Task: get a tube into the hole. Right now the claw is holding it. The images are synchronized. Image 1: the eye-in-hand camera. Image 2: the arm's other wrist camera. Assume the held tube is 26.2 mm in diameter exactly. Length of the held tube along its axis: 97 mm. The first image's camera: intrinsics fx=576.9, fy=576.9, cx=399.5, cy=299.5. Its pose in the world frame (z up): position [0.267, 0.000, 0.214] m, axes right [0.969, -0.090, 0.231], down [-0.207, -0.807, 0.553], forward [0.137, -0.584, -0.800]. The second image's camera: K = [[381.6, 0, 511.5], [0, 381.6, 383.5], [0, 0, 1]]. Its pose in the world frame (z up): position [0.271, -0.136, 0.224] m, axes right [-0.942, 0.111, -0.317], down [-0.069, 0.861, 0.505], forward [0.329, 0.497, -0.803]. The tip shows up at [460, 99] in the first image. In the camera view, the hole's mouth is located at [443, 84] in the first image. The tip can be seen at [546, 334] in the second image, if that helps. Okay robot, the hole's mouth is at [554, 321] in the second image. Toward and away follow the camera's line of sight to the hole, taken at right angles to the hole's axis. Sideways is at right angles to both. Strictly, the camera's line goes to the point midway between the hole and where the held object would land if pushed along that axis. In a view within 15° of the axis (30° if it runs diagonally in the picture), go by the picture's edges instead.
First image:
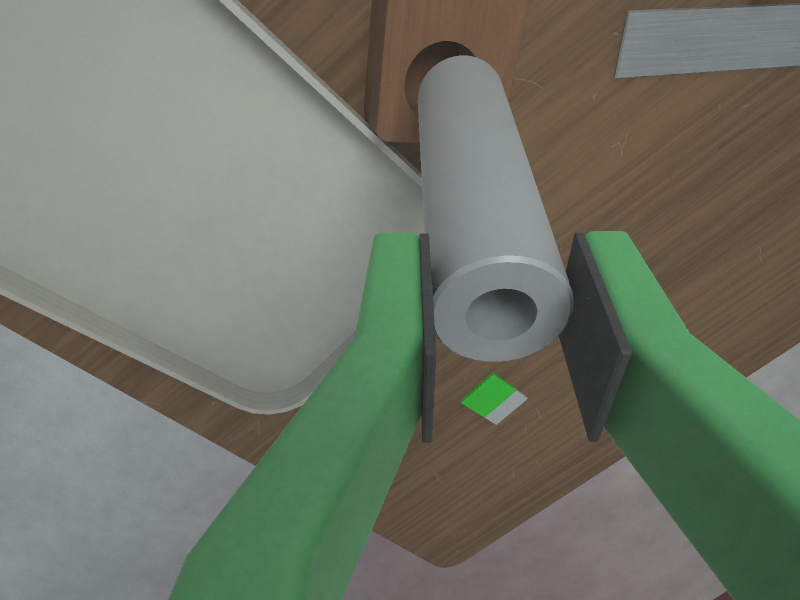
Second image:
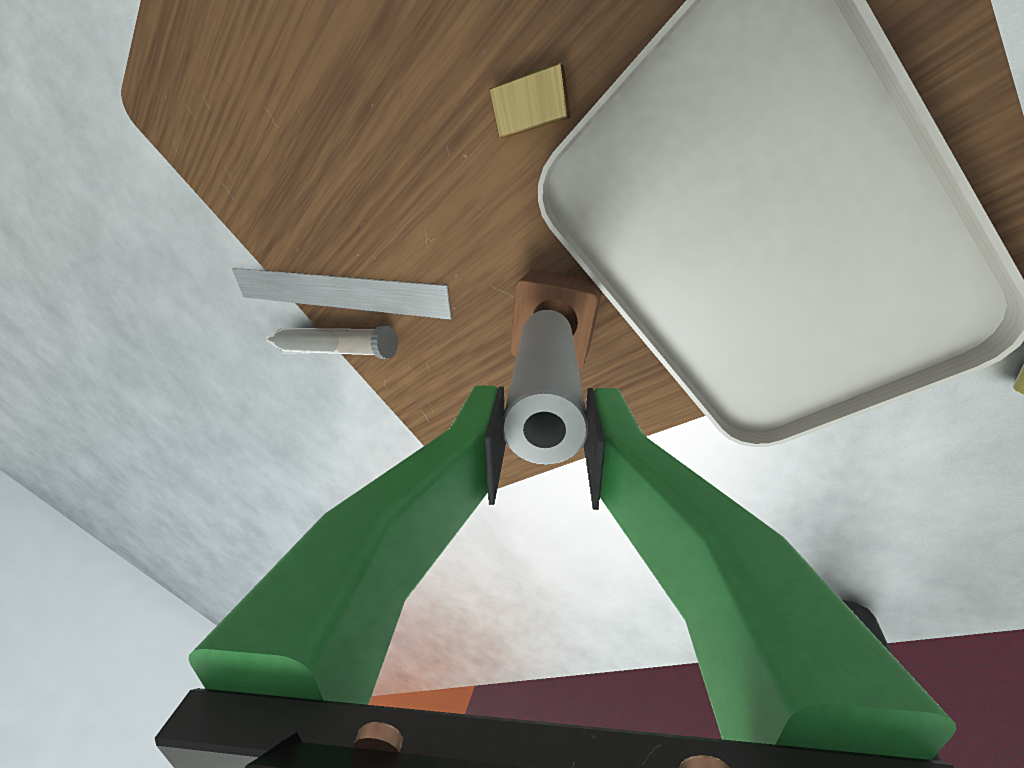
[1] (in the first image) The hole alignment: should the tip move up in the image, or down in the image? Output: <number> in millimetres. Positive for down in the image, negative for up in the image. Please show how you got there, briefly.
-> Tip at [460, 99], hole at [443, 84]
Gap along the axis ≈ 17.8 mm
Pushed straight in, it lands at [443, 84]
Its miss has a component of 0.4 px down in the image
Scale that way ≈ 3.13 px/mm
Offset = 0.4 / 3.13 = 0.1 mm
Answer: -0.1
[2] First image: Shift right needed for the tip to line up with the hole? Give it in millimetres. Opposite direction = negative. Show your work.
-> Tip at [460, 99], hole at [443, 84]
Gap along the axis ≈ 17.8 mm
Pushed straight in, it lands at [443, 84]
Its miss has a component of 0.1 px right
Scale that way ≈ 2.9 px/mm
Offset = 0.1 / 2.9 = 0.0 mm
Answer: 0.0
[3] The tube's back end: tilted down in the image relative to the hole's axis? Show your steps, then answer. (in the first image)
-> Tip at [460, 99]
50 mm back along its center line: [476, 182]
If it were straight, that would be at [526, 157]
The difference has a component of 24.2 px down in the image
At about 3.99 px/mm, that's 24.2 / 3.99 = 6.1 mm
Its back end leans asin(6.1 / 50) = 7° that way, so its tip points up in the image
Answer: yes
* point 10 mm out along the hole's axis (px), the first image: [452, 92]
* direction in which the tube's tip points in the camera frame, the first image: [0.00, -0.66, 0.75]
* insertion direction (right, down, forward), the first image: [-0.23, -0.55, 0.80]
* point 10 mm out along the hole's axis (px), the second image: [550, 328]
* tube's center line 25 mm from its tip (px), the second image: [546, 349]
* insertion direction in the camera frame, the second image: [0.32, -0.50, 0.80]
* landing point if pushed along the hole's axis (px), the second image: [554, 321]
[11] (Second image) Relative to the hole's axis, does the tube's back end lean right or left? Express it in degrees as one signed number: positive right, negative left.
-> 9
